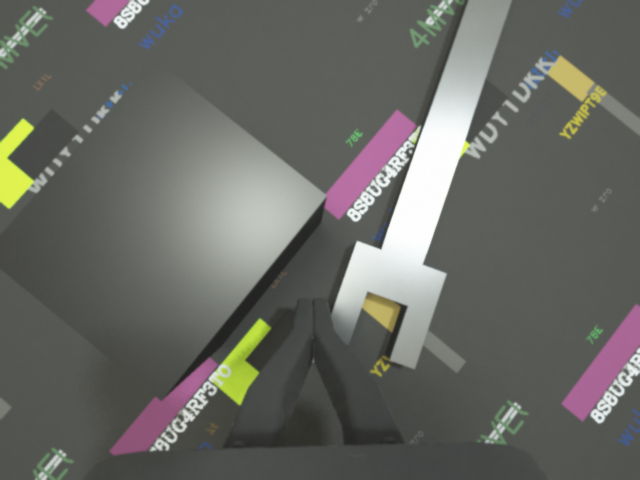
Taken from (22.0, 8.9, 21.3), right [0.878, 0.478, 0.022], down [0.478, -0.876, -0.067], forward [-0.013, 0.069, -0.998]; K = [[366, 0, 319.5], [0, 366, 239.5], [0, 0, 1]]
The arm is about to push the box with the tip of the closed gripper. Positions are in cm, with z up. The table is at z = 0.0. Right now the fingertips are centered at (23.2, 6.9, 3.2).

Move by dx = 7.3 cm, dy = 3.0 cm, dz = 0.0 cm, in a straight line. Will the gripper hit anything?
No.

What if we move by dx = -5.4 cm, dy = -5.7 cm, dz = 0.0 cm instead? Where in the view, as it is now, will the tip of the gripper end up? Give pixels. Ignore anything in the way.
(156, 365)

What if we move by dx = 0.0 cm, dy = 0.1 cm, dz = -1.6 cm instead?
(313, 308)
